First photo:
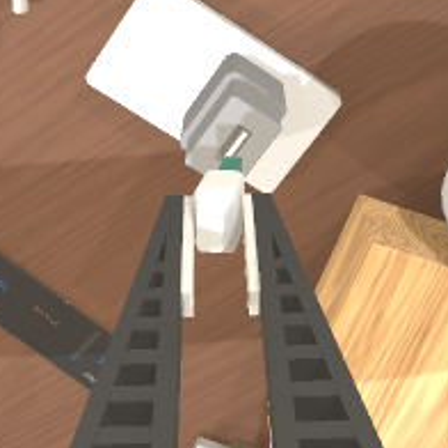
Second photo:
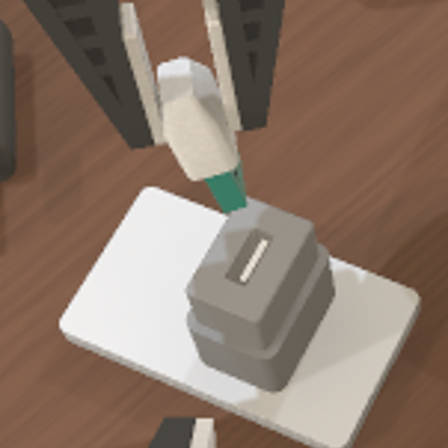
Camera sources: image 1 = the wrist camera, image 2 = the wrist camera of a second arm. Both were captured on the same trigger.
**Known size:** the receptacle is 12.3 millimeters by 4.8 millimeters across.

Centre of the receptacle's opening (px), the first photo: (232, 145)
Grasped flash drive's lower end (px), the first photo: (233, 180)
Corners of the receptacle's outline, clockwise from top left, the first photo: (238, 123), (253, 133), (227, 167), (212, 158)
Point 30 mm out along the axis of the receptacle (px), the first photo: (232, 200)
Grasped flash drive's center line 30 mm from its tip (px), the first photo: (209, 232)
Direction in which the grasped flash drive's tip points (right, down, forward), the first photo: [0.20, -0.25, 0.95]
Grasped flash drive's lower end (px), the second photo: (232, 184)
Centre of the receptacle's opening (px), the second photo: (249, 256)
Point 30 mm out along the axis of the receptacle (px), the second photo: (226, 175)
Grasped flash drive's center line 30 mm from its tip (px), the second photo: (174, 80)
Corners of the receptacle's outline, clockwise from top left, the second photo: (253, 226), (274, 235), (245, 286), (223, 277)
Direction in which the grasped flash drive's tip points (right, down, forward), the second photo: [0.23, 0.55, 0.80]
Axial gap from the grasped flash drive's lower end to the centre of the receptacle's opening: 23.6 mm
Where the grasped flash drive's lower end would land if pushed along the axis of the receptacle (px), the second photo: (249, 247)
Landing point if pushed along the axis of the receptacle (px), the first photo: (233, 139)
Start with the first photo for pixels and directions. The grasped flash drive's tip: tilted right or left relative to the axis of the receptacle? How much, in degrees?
Right, 9.5°
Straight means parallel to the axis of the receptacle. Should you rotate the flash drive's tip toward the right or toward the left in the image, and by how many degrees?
Toward the left, 9.5°
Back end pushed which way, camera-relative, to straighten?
Away from the camera.
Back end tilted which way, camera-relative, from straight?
Toward the camera.
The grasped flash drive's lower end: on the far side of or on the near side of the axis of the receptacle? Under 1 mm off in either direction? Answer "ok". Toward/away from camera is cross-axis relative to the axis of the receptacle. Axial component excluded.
Near side
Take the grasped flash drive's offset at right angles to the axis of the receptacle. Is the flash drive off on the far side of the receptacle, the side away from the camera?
No
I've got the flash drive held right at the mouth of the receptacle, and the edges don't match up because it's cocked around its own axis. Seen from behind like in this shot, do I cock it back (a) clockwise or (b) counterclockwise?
a
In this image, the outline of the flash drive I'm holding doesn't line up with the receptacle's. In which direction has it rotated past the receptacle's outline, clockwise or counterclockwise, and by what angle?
Counterclockwise, 35.9°.
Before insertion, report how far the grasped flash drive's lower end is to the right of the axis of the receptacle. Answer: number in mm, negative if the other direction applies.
+0.3
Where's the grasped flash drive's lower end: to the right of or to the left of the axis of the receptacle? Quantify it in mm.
Right, 0.3 mm
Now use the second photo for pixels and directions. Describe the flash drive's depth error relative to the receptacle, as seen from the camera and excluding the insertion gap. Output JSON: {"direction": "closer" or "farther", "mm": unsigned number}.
{"direction": "farther", "mm": 1.8}
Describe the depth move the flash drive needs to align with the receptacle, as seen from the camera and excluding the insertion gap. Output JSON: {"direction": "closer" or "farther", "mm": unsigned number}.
{"direction": "closer", "mm": 1.8}
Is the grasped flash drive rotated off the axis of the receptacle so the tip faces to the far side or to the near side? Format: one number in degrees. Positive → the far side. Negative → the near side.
-7.2
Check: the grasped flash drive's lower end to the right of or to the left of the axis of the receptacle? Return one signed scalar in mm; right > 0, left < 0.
+0.5
